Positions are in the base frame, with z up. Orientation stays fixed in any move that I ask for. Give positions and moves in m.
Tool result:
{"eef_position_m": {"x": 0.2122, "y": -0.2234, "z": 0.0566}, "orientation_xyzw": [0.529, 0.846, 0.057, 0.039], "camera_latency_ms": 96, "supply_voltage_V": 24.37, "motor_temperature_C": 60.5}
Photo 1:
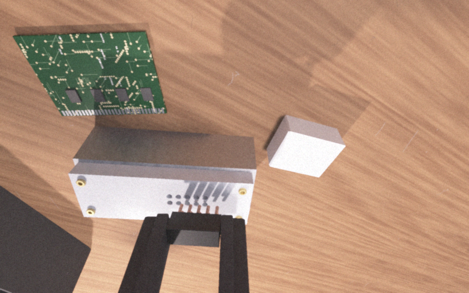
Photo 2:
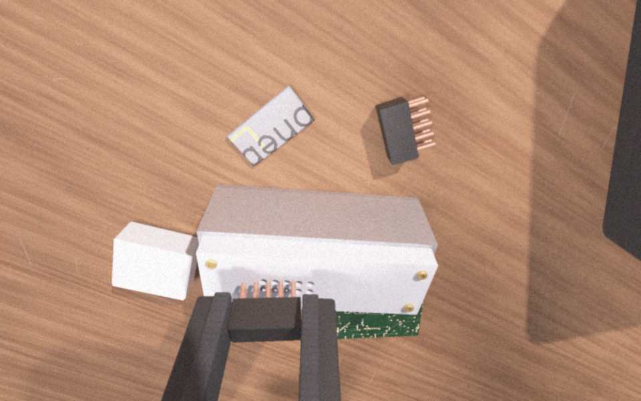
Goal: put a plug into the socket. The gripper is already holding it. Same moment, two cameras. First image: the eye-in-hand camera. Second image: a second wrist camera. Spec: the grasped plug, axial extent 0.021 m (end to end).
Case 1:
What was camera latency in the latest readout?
96 ms
